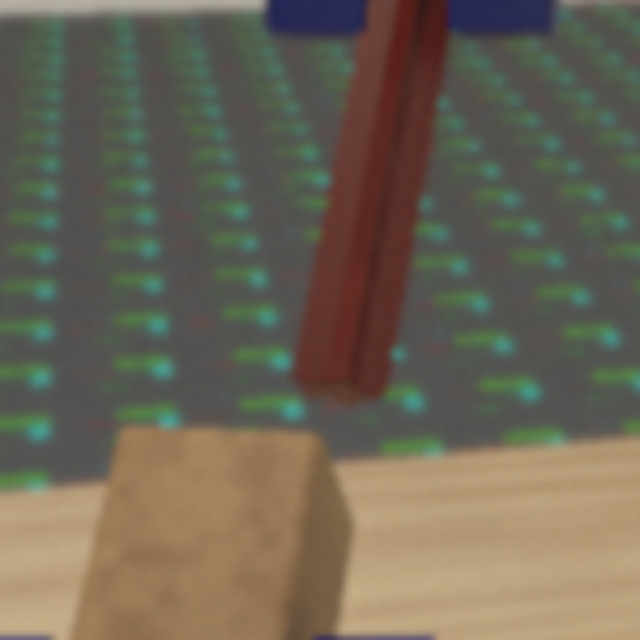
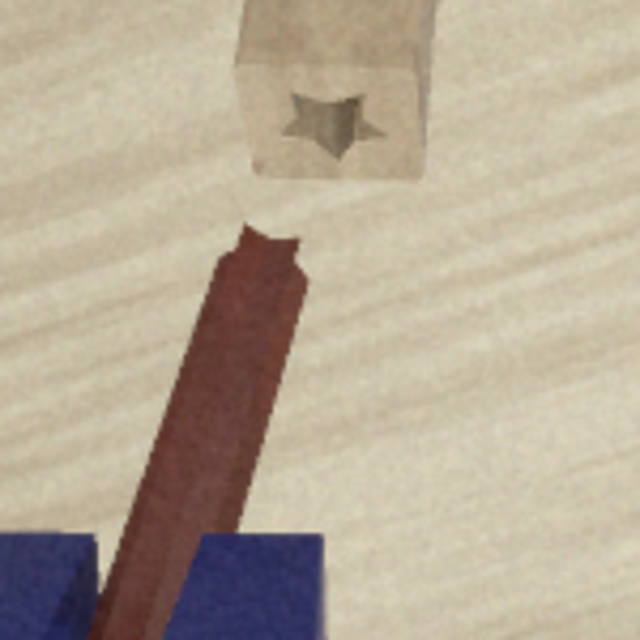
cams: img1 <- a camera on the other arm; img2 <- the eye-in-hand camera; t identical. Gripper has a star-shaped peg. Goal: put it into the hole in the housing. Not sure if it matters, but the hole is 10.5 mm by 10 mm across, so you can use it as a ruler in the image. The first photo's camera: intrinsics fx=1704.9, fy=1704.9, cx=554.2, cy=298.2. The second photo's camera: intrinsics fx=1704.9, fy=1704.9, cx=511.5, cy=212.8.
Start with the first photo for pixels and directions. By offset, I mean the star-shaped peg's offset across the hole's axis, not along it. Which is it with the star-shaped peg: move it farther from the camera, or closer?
Move it closer to the camera, 3.3 mm.
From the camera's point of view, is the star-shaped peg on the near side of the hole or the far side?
The far side.
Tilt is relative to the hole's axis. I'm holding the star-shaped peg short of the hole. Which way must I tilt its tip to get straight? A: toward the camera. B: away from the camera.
A
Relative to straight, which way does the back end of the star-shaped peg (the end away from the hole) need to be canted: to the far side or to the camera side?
Far side
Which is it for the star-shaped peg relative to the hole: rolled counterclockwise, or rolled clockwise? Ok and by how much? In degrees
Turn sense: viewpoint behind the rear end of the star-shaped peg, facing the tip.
clockwise, 13.3°
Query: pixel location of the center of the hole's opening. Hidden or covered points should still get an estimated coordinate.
(242, 479)
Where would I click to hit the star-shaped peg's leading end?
(335, 393)
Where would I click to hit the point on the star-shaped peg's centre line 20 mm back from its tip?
(375, 182)
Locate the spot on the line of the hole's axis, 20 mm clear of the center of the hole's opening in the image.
(282, 273)
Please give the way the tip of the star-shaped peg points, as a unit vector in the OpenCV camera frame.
[-0.14, 0.93, -0.34]
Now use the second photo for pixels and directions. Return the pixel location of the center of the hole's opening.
(331, 125)
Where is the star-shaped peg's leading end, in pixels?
(267, 256)
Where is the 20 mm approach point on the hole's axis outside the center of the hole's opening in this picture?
(309, 314)
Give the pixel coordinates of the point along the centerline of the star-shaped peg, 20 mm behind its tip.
(213, 426)
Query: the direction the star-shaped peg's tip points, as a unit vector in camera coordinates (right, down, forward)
[0.11, -0.66, 0.74]
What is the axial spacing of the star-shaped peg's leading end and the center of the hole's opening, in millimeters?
11.1 mm
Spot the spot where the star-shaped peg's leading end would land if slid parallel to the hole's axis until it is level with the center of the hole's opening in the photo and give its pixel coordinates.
(281, 157)
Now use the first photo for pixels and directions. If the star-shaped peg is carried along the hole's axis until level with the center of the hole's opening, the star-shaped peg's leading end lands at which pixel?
(316, 510)
